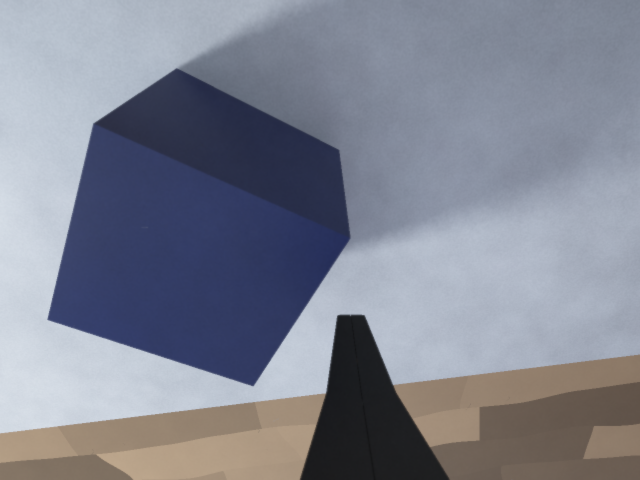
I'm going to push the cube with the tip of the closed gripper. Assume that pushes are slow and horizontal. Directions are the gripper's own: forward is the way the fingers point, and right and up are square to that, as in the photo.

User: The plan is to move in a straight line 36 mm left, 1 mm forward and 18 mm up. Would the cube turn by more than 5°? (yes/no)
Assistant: no

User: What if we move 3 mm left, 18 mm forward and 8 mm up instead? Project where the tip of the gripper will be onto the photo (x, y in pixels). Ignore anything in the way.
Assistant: (337, 263)

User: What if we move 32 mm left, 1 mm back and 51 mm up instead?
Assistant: (220, 165)

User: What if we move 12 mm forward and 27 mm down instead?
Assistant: (345, 350)

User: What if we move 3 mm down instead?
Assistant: (349, 327)

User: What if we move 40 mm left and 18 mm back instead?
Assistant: (205, 368)

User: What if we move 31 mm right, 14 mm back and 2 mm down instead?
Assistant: (465, 362)

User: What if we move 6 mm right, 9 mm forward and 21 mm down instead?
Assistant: (362, 345)

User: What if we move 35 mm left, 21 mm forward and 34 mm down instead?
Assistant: (253, 344)
